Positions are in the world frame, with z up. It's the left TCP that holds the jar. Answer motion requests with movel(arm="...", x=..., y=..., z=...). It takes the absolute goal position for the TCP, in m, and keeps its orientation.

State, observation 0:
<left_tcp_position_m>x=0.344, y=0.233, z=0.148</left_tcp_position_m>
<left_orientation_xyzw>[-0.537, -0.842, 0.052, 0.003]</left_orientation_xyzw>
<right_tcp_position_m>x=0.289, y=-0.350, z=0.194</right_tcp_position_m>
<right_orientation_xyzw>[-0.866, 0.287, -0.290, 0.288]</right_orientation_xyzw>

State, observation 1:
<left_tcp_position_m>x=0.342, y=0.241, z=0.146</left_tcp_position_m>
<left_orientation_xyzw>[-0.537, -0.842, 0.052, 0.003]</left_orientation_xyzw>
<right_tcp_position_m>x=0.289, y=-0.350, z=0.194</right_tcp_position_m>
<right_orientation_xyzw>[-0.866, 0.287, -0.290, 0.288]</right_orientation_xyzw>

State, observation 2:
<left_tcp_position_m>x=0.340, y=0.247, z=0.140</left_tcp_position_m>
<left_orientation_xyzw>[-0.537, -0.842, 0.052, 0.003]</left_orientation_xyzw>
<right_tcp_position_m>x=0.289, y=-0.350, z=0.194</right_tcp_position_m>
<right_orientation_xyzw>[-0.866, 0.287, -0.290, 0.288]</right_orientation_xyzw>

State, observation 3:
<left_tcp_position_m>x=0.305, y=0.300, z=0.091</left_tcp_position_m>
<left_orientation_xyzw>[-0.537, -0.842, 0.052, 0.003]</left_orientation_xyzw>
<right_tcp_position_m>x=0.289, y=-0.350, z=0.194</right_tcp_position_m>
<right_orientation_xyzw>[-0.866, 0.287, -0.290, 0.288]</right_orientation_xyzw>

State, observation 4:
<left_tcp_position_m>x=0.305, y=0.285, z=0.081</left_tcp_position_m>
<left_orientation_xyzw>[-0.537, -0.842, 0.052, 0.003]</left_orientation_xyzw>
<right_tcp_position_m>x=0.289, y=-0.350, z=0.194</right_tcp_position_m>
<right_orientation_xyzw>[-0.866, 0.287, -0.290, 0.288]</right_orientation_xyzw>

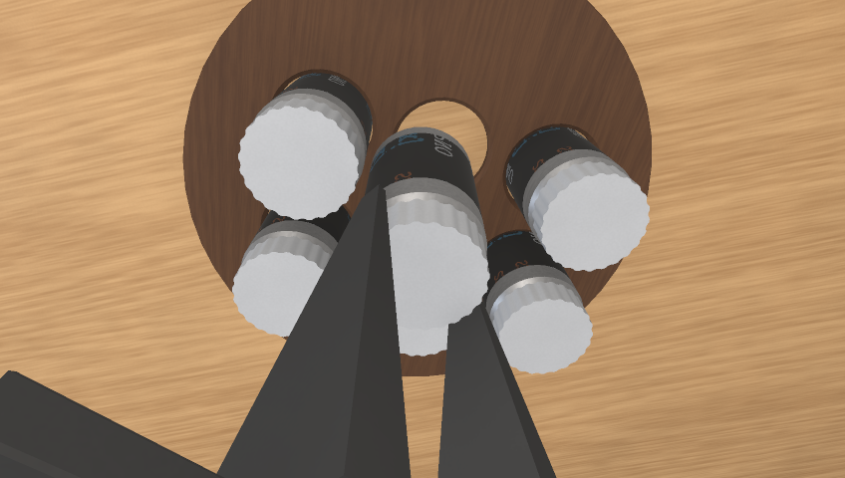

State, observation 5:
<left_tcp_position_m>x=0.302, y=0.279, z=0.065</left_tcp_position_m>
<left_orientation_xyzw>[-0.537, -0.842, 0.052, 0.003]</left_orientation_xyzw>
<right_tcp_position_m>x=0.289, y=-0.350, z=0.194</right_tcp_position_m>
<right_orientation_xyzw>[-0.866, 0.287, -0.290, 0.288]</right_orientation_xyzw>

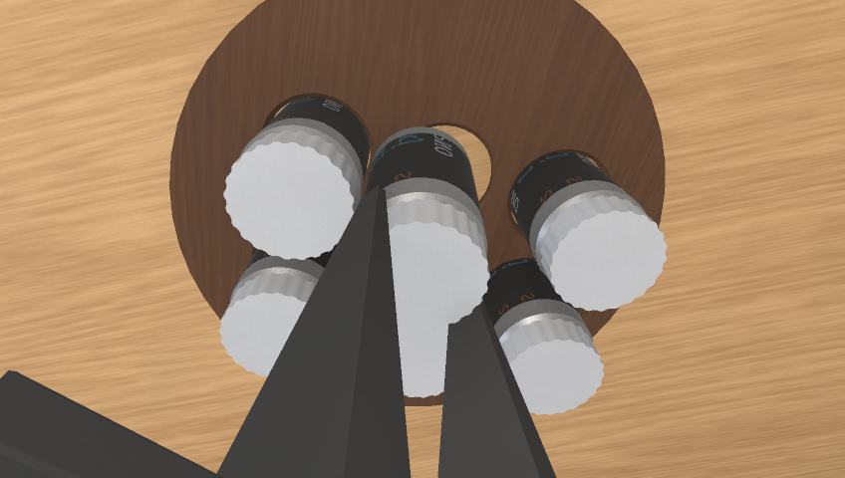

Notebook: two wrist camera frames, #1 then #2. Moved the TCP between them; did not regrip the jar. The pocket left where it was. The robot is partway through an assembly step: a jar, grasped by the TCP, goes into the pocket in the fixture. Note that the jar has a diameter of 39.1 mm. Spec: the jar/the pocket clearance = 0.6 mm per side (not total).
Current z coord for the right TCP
0.194 m
